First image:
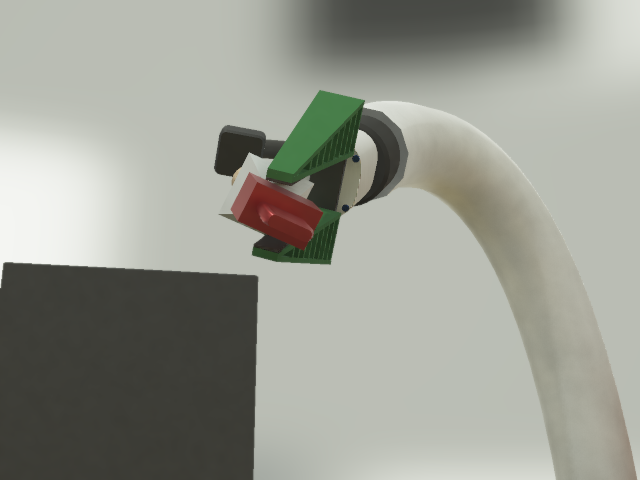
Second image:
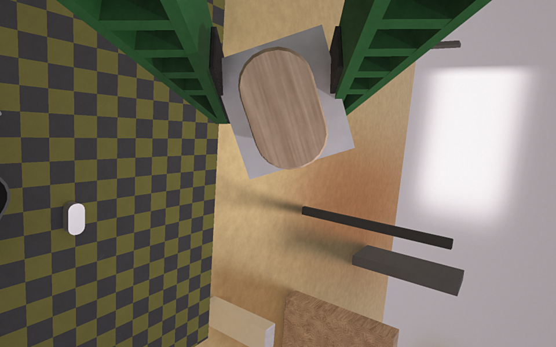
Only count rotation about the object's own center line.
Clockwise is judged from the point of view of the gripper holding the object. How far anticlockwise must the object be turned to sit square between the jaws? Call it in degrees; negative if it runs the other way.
-17.1
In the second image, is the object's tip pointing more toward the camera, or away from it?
away
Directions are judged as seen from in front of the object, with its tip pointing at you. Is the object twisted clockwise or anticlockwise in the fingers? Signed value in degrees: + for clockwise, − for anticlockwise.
17.1
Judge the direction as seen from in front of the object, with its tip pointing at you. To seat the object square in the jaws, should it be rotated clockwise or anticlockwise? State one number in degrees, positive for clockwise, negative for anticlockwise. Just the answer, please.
-17.1
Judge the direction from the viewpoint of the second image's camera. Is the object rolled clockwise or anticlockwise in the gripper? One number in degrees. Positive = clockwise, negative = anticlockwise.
-17.1
